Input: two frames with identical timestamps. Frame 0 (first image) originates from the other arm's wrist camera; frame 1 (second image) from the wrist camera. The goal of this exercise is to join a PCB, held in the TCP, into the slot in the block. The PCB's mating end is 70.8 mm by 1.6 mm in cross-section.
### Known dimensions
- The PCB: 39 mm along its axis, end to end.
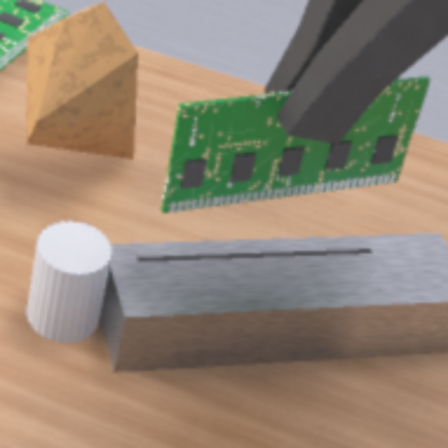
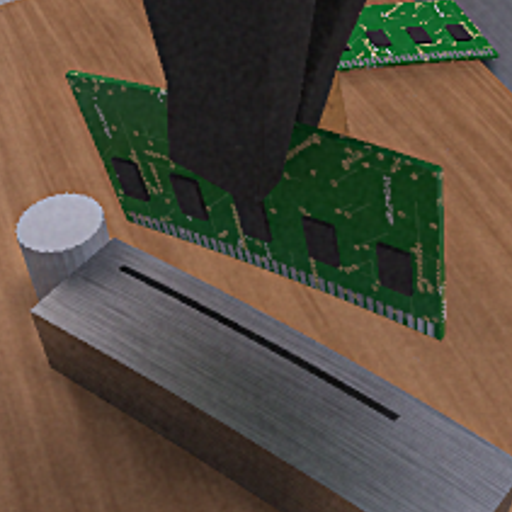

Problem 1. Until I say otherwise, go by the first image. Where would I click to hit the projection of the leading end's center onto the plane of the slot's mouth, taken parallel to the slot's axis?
x=267, y=246

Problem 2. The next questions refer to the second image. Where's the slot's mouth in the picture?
x=249, y=334

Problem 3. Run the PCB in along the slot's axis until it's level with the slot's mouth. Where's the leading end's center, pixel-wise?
x=276, y=334

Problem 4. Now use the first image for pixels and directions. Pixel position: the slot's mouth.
x=257, y=255

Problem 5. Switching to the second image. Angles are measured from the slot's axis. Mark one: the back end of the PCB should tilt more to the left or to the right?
right

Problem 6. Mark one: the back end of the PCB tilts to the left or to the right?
left

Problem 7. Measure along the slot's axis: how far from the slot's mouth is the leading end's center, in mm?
18.8 mm

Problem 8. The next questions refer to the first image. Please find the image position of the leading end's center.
x=281, y=195

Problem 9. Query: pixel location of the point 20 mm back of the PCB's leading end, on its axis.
x=294, y=144

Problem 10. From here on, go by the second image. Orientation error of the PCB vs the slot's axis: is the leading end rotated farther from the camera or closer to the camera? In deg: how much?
farther, 2 deg

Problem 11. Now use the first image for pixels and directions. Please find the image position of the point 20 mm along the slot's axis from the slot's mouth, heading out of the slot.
x=272, y=200

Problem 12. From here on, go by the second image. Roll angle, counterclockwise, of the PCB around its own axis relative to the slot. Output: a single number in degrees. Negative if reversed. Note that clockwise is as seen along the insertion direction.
+3

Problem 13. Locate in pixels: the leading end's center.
x=273, y=269

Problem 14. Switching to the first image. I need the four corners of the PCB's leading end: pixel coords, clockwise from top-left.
x=165, y=209, x=390, y=179, x=392, y=183, x=167, y=213

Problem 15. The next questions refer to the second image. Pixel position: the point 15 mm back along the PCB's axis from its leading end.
x=259, y=213

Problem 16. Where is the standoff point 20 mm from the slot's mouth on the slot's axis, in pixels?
x=244, y=265

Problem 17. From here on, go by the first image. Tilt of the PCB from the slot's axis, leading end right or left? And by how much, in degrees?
right, 1 deg
